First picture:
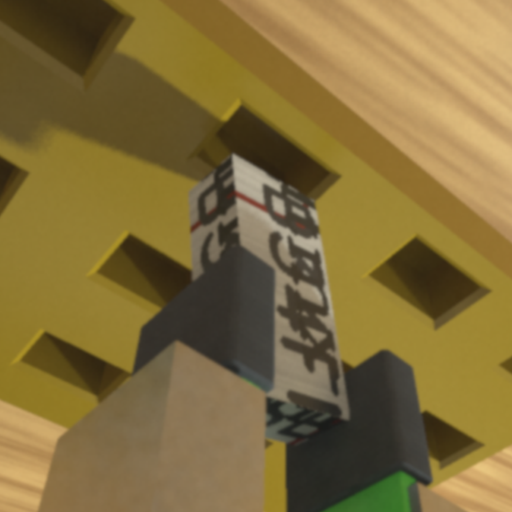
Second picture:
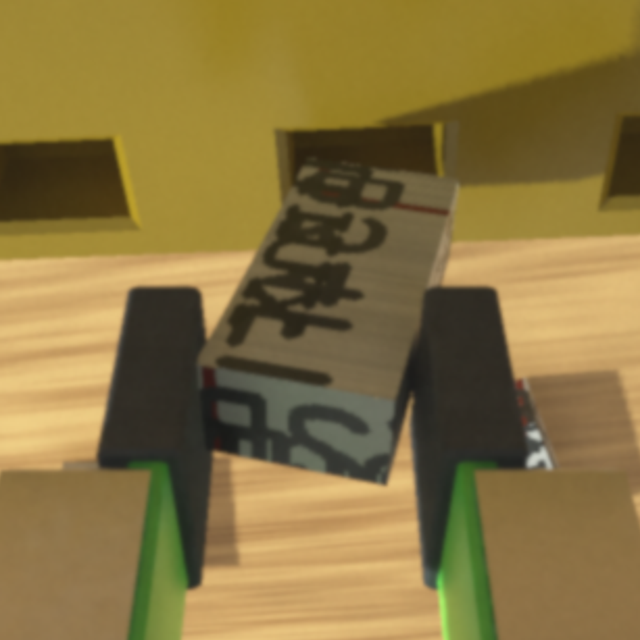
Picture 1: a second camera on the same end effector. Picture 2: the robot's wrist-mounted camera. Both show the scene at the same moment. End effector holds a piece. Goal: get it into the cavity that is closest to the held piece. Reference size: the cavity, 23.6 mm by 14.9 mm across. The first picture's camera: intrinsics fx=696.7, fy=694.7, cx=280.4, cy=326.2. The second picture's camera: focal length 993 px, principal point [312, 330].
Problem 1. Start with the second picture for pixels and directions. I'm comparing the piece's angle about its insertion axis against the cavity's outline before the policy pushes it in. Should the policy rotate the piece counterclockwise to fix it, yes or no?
Yes.

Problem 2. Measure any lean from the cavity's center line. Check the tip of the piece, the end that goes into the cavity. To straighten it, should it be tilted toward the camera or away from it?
Toward the camera

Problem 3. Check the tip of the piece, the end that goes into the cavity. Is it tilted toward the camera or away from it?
Away from it

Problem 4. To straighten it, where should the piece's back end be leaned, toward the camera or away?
It should be leaned away from the camera.

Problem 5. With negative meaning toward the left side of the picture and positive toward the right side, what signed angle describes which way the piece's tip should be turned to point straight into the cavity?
-14°

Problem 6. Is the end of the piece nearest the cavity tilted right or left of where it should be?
right

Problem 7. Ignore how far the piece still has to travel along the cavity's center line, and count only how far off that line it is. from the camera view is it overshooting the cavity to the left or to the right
to the right

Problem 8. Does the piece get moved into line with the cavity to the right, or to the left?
left

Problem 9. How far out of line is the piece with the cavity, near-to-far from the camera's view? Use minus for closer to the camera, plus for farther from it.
-1 mm

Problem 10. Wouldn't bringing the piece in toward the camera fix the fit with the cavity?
No
